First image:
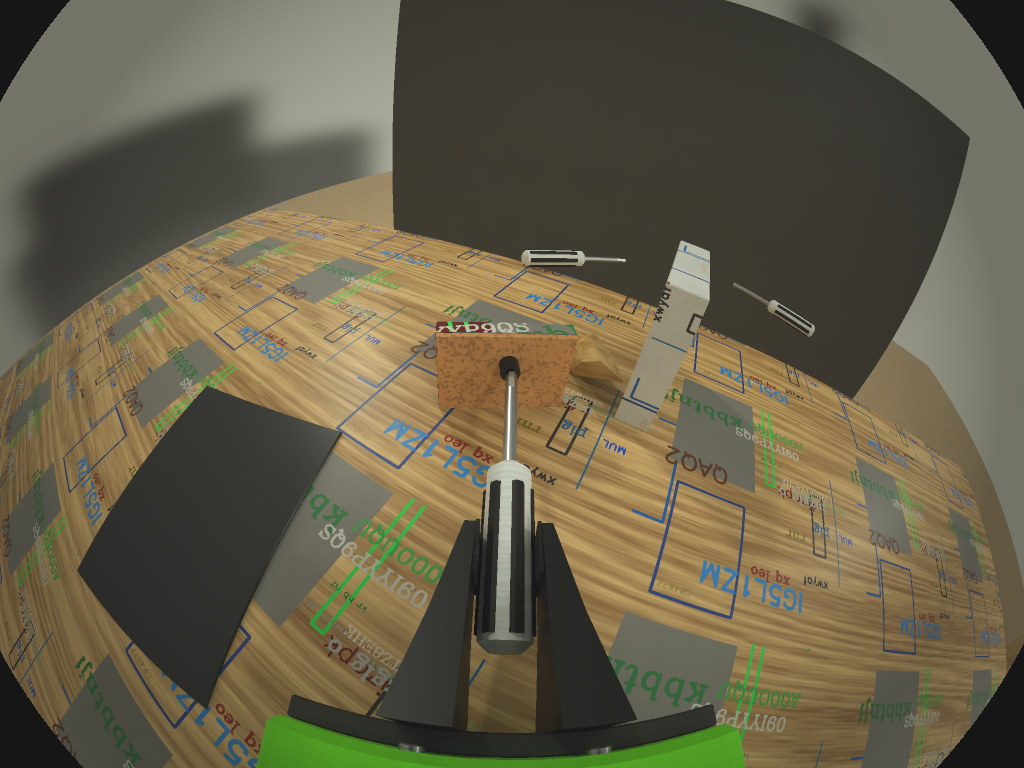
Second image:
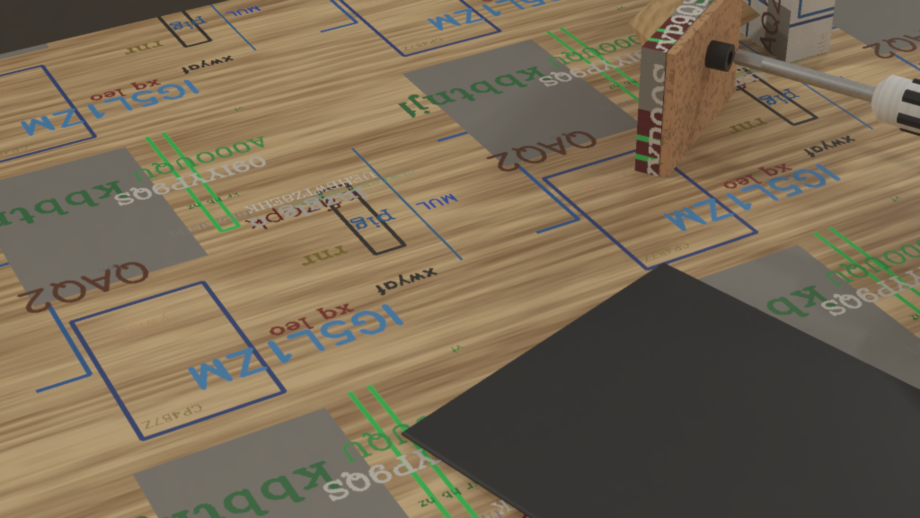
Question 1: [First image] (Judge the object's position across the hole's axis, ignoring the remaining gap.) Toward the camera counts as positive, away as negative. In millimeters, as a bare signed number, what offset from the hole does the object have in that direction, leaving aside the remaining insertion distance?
1.0

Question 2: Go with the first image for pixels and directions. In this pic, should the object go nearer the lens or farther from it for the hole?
Farther

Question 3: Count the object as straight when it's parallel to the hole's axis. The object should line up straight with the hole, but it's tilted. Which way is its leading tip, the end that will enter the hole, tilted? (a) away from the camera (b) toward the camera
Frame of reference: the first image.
a

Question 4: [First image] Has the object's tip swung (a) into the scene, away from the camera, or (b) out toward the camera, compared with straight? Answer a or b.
a

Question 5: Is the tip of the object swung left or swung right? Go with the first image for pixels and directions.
It's swung right.
